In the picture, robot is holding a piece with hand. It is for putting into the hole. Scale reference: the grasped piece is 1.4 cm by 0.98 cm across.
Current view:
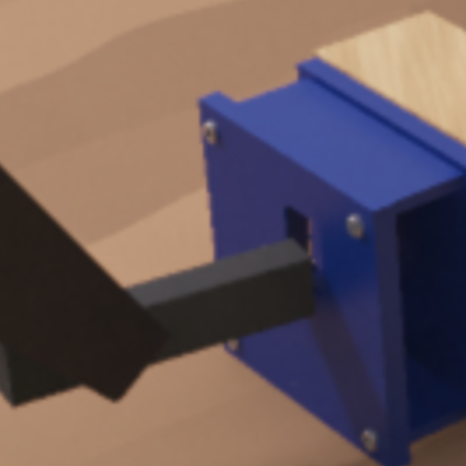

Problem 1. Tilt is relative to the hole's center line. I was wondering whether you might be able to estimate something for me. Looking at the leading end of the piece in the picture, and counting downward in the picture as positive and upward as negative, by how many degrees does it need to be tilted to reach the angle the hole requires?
-5°
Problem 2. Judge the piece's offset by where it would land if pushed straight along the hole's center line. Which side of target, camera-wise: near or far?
Far.
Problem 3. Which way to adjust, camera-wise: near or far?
Near.
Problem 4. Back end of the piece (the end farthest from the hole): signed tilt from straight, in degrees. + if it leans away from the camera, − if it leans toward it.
6°
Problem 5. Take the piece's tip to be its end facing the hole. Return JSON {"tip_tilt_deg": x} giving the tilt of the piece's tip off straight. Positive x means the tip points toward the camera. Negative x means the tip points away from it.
{"tip_tilt_deg": 6}
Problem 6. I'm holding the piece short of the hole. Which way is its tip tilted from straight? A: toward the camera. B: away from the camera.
A
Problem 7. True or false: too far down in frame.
True
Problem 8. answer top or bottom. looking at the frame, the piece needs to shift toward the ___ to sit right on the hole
top
